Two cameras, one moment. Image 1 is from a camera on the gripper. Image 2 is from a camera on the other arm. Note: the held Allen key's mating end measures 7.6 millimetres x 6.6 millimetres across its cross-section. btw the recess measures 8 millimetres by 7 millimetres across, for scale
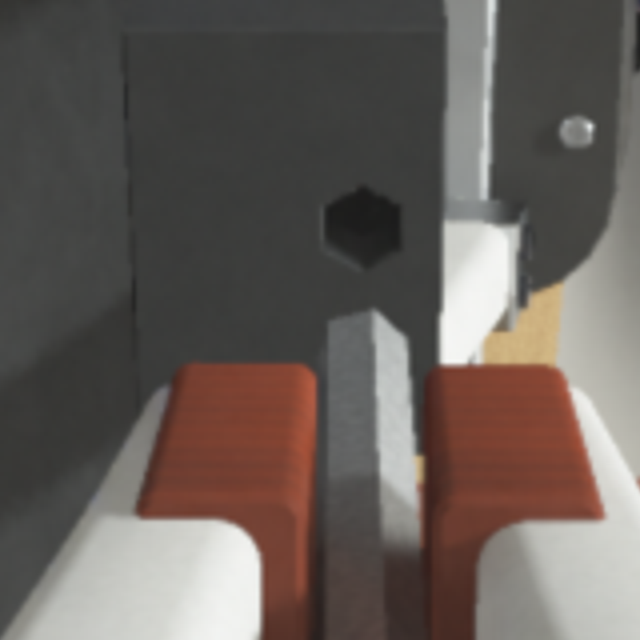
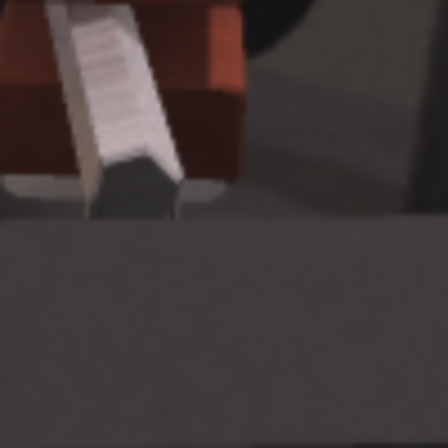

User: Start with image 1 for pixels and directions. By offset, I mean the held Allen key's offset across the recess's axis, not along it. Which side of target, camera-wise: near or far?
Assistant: Far.
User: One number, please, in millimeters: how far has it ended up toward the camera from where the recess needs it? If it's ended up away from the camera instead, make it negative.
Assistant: -2.3 mm
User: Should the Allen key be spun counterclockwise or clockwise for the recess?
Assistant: Counterclockwise
